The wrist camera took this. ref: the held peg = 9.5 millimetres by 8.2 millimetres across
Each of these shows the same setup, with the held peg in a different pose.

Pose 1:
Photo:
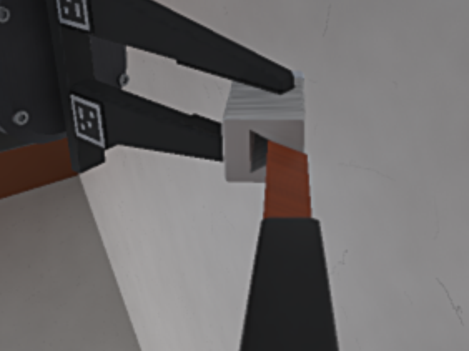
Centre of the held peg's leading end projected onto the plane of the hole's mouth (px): (283, 153)

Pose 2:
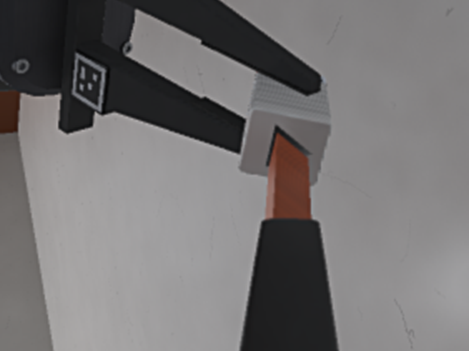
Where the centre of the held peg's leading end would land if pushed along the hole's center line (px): (284, 148)

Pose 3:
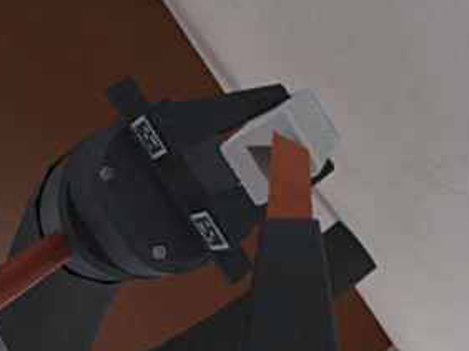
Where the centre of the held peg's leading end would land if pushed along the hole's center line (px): (288, 145)

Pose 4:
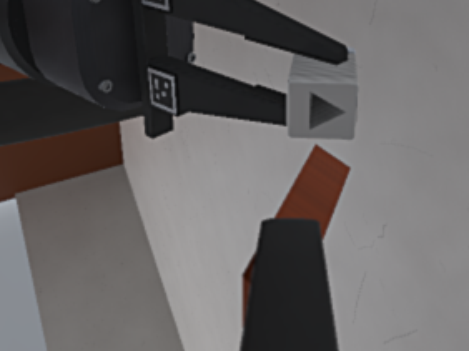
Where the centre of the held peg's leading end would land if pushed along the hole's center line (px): (328, 110)

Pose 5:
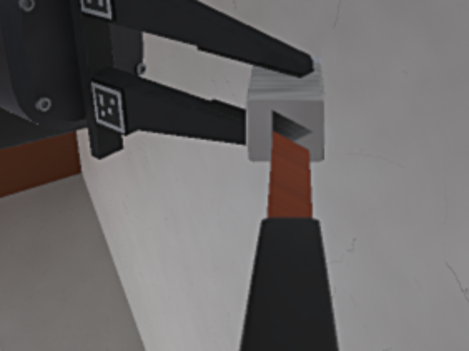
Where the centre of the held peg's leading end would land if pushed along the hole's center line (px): (285, 131)

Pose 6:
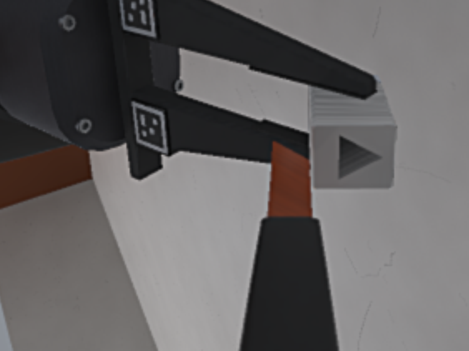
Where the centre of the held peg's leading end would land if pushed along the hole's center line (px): (285, 158)

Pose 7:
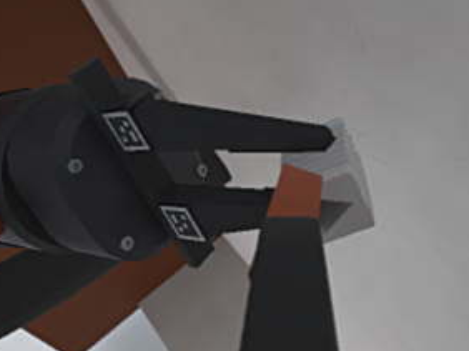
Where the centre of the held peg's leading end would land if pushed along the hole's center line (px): (299, 173)

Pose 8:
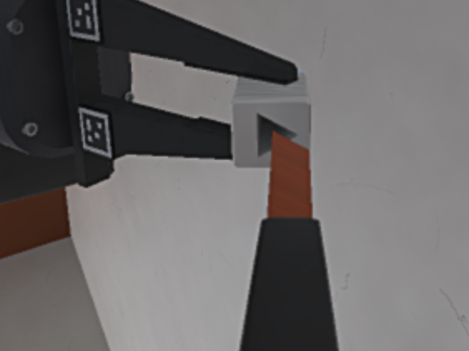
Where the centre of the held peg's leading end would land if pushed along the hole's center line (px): (284, 135)
